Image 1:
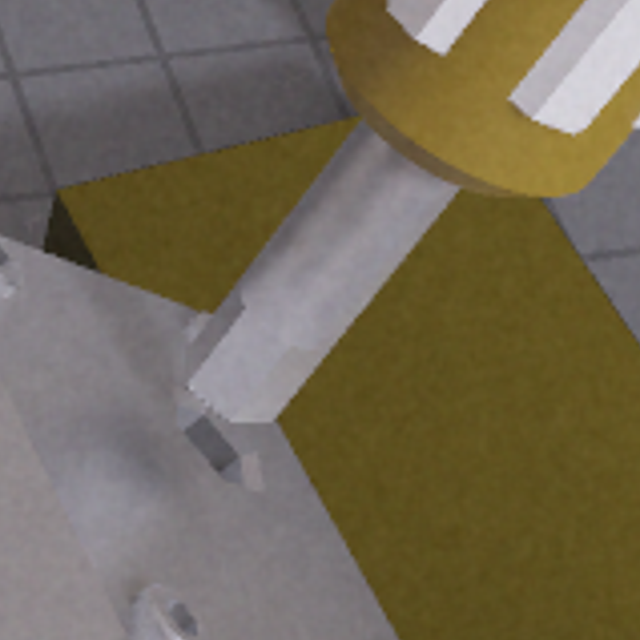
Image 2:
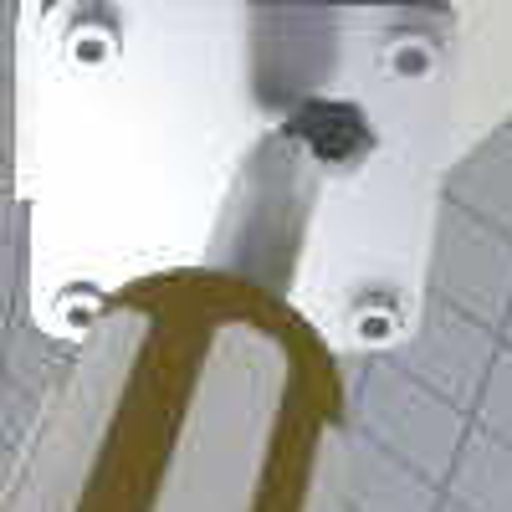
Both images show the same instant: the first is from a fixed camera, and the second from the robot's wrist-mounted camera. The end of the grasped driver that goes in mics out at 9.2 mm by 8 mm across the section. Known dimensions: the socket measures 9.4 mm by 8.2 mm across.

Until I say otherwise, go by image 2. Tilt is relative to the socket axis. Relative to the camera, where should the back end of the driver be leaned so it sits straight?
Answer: Away from the camera
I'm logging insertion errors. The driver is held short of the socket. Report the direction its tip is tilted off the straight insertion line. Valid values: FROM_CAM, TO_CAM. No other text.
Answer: FROM_CAM
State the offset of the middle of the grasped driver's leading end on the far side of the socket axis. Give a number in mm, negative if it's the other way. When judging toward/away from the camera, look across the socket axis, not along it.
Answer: -1.3
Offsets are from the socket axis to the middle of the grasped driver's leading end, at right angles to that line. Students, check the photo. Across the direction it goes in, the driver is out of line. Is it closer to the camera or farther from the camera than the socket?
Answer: Closer
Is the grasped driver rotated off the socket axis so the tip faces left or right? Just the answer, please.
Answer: right
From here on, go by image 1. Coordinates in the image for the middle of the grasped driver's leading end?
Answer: (224, 391)
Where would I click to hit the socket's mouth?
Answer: (218, 438)
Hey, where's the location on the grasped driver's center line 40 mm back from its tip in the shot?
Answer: (498, 41)
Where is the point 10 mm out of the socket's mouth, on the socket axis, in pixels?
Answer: (306, 370)
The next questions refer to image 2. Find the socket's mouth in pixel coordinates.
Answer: (326, 137)
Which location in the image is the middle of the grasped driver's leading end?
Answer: (281, 164)
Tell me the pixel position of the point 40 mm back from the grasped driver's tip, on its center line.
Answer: (197, 418)
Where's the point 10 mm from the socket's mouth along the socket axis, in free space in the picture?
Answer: (338, 198)
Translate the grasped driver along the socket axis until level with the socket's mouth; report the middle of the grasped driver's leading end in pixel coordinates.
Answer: (277, 135)
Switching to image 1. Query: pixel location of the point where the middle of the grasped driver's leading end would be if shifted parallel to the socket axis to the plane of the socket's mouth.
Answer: (181, 425)
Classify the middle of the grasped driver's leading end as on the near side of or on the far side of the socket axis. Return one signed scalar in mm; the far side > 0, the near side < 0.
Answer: -4.6
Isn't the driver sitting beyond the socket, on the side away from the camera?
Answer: No
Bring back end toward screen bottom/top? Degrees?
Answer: Toward screen bottom, 11°
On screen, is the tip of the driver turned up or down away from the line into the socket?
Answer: down
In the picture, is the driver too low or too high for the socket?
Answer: It's too high in the picture.
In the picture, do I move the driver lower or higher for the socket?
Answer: Move it lower in the picture.
